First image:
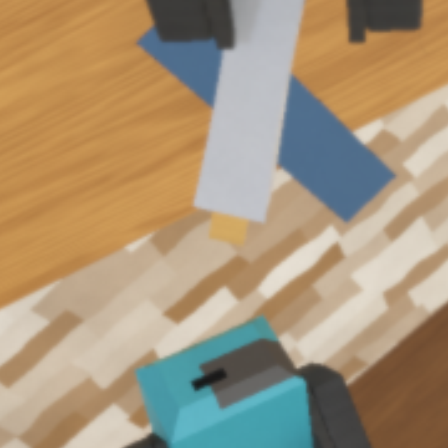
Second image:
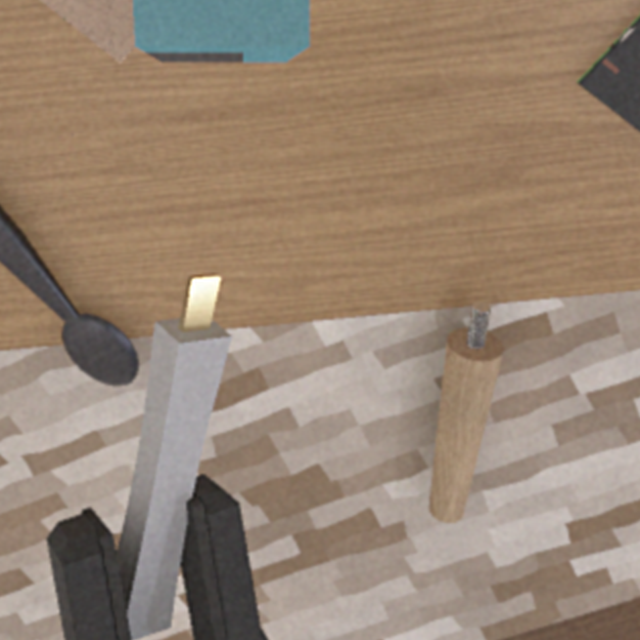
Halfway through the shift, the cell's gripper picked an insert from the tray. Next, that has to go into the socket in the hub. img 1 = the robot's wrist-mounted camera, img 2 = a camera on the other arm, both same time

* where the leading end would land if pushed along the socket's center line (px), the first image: (250, 378)
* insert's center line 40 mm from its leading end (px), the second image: (147, 563)
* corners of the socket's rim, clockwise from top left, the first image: (190, 381), (222, 367), (227, 376), (195, 391)

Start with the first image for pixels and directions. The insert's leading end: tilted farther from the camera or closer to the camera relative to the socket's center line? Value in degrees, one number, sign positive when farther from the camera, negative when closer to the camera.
3.1

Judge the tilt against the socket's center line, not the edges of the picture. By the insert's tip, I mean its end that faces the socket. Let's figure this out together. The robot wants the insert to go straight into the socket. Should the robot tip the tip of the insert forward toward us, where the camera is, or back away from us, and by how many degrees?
Forward toward us, 3.1 degrees.
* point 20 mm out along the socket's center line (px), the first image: (186, 274)

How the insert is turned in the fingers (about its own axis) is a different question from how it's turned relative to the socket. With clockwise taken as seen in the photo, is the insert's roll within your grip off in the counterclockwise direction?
No

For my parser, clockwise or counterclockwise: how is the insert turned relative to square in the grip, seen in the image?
clockwise
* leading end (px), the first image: (226, 238)
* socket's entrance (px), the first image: (209, 379)

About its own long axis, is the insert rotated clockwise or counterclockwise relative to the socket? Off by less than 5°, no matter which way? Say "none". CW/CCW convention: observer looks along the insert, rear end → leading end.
clockwise

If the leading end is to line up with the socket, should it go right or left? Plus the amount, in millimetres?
left, 5.0 mm

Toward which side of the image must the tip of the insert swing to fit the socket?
Right

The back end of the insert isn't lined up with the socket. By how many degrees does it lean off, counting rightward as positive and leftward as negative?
+12.9°
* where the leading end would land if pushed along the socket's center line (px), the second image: (197, 63)
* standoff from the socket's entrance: 25.7 mm
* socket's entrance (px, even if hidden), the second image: (241, 56)
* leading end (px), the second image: (204, 276)
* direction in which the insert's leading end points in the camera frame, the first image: [-0.19, 0.66, 0.72]
